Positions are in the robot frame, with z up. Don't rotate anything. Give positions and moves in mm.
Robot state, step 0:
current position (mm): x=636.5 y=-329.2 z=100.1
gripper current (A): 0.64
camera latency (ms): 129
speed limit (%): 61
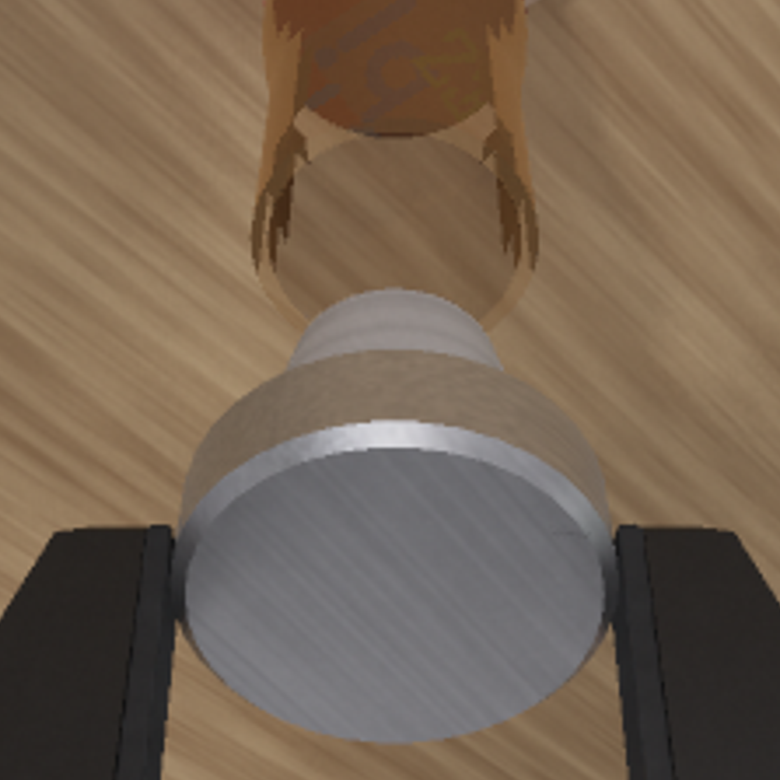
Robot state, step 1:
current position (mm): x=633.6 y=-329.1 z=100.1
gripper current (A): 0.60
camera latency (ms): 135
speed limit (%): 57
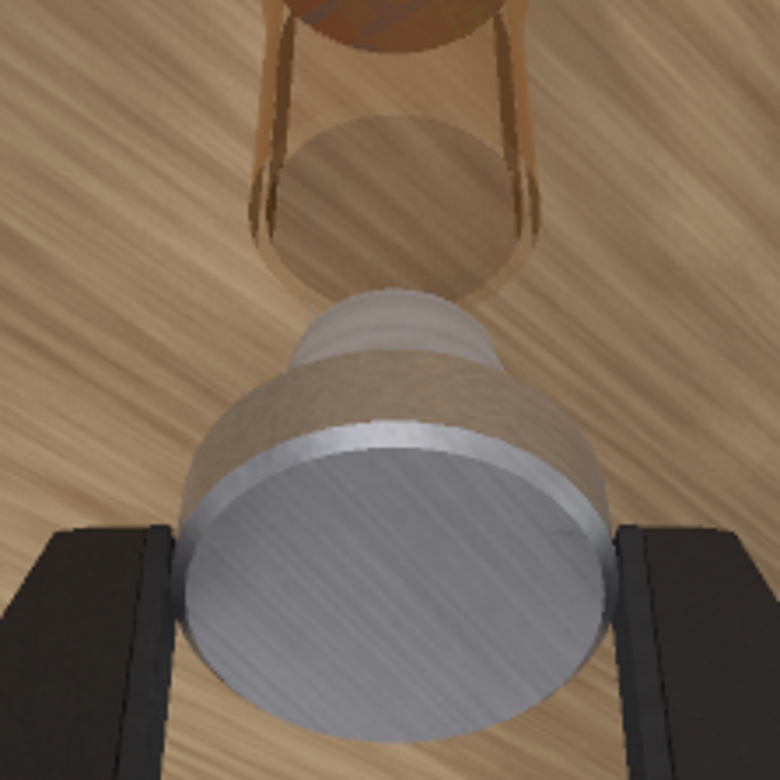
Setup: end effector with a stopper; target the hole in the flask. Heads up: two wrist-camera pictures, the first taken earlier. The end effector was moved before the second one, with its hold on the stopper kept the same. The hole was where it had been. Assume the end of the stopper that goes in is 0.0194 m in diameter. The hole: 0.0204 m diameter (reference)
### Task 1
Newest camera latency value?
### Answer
135 ms

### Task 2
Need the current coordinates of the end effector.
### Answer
x=633.6 y=-329.1 z=100.1

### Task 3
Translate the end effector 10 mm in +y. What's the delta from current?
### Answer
x=0.0 y=10.0 z=0.0
